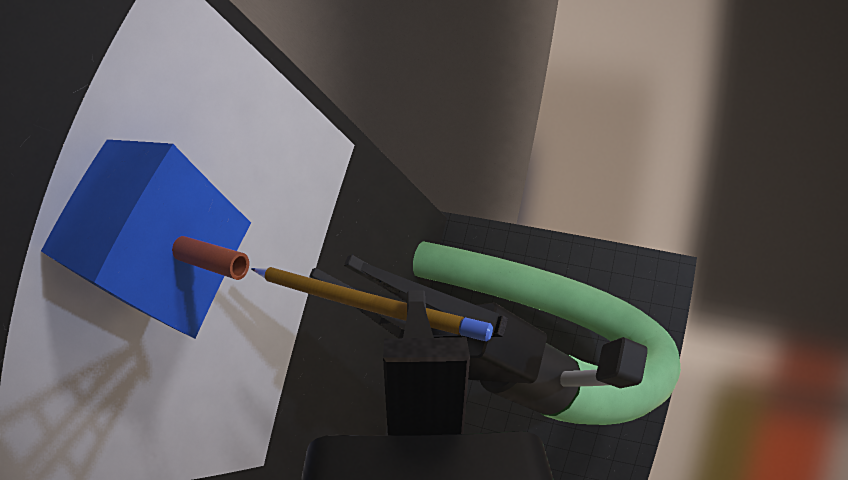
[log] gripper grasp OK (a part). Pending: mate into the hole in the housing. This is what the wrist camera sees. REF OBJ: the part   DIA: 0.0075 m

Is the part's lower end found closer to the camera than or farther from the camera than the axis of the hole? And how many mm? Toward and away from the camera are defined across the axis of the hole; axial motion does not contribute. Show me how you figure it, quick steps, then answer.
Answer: Leading end at [251, 268], hole at [239, 266]
Gap along the axis ≈ 8.2 mm
Pushed straight in, it lands at [240, 265]
Its miss has a component of 0.3 px farther from the camera
Scale that way ≈ 1.27 px/mm
Offset = 0.3 / 1.27 = 0.2 mm
So: farther, 0.2 mm
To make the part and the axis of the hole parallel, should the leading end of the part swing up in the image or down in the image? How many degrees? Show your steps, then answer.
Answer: Leading end at [251, 268]
50 mm back along its center line: [330, 291]
If it were straight, that would be at [330, 291]
The difference has a component of 0.0 px down in the image
At about 2.17 px/mm, that's 0.0 / 2.17 = 0.0 mm
Its back end leans asin(0.0 / 50) = 0° that way
So: 0 deg
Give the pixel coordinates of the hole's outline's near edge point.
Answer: [233, 264]
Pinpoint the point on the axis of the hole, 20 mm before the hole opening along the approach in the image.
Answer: [267, 274]
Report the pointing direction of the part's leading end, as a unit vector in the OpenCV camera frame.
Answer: [-0.91, -0.18, 0.37]
